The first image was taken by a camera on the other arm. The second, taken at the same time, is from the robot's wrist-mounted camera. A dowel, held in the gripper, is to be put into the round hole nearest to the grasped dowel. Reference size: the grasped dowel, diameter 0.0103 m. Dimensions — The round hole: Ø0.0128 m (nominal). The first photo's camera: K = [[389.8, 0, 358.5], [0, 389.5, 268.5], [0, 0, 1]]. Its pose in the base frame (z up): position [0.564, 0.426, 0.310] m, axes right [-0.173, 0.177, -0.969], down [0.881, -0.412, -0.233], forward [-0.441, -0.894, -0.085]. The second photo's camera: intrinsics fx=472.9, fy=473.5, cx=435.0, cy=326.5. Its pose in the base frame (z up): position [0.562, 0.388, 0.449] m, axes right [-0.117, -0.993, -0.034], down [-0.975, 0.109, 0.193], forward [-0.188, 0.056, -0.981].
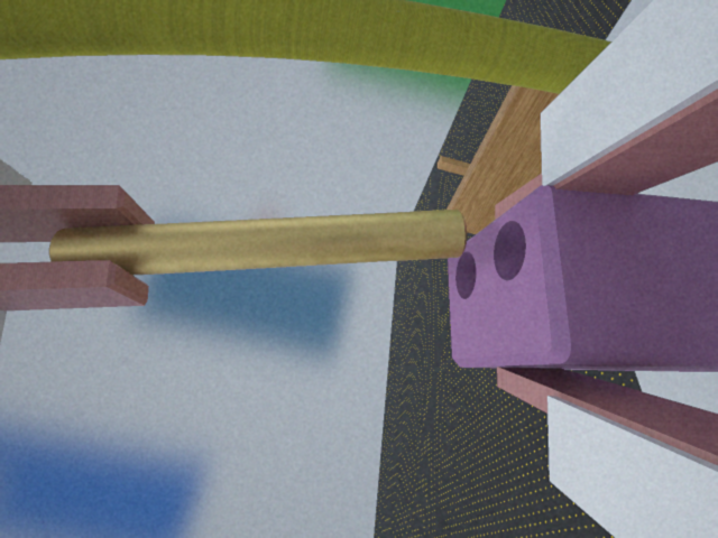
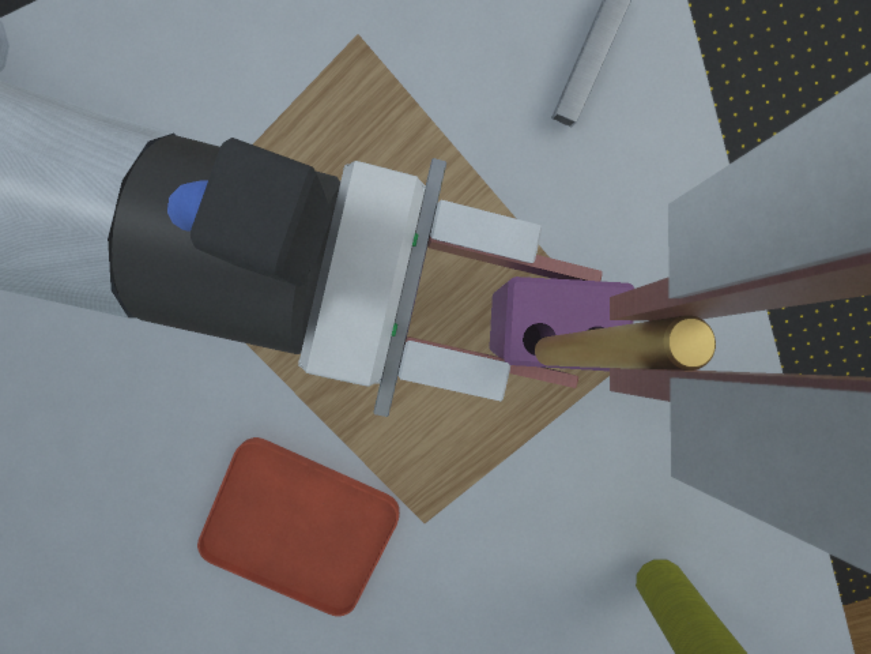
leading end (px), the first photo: [460, 233]
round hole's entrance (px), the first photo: [508, 250]
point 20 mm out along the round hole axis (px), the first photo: [417, 244]
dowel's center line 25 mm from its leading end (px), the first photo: [343, 239]
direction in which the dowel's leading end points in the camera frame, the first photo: [1.00, -0.06, 0.05]
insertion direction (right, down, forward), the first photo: [0.99, 0.06, 0.15]
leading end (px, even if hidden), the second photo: [548, 351]
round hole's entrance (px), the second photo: [539, 339]
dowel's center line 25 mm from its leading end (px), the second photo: [575, 349]
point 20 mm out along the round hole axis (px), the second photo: [550, 341]
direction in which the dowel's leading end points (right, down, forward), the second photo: [-0.09, 0.07, 0.99]
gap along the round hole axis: 10 mm
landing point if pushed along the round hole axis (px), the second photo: [543, 349]
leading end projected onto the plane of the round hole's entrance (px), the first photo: [503, 236]
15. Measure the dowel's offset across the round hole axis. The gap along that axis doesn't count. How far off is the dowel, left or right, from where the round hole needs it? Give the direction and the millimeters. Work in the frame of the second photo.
1 mm right
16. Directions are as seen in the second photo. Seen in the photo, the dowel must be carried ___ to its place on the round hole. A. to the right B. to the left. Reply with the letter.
B
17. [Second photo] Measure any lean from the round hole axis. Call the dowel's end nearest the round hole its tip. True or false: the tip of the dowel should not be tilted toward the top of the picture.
False
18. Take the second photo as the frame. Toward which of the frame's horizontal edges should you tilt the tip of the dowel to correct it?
Toward the top edge
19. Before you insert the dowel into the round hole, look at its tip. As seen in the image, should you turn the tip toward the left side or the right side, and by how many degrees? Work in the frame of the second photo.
The right side, 8 degrees
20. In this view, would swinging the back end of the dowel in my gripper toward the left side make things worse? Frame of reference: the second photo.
No
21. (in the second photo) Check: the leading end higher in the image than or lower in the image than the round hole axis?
lower
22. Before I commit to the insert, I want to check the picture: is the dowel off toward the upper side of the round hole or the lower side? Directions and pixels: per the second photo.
It's off toward the lower side in the picture.
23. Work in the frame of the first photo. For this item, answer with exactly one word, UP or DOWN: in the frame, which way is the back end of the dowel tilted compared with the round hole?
DOWN
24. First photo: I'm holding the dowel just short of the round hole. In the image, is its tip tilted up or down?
Up
